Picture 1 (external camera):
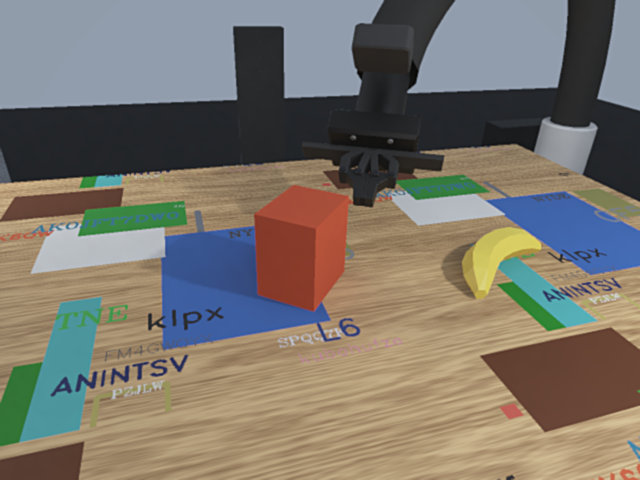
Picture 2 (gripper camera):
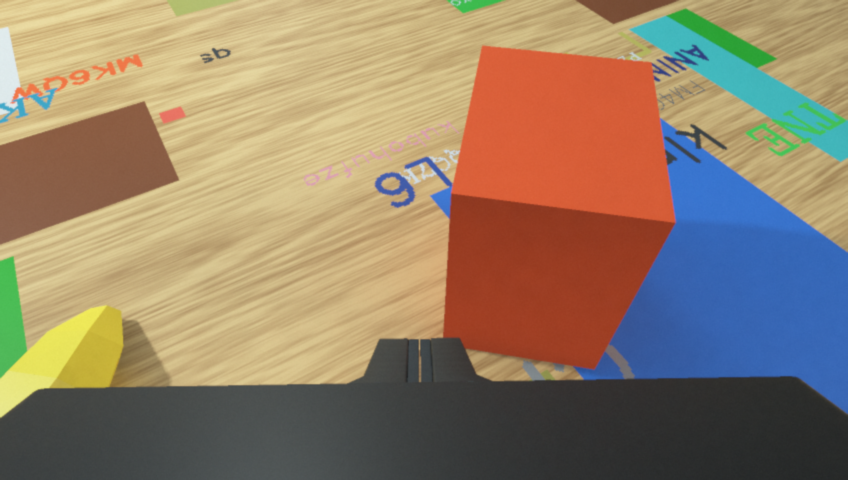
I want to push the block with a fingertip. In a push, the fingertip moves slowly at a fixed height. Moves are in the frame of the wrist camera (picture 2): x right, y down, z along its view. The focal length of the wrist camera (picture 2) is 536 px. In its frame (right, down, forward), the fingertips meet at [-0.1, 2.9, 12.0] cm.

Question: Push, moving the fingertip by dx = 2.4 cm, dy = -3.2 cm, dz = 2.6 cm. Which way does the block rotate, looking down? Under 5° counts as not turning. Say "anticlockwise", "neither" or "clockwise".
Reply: neither

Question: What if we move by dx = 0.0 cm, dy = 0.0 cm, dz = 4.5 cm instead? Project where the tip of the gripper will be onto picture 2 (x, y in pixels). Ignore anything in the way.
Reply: [421, 333]

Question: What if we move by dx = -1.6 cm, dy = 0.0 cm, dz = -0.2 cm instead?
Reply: [347, 371]

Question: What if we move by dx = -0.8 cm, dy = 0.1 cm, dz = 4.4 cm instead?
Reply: [394, 338]

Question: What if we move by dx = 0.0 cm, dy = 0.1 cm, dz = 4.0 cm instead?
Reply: [420, 341]
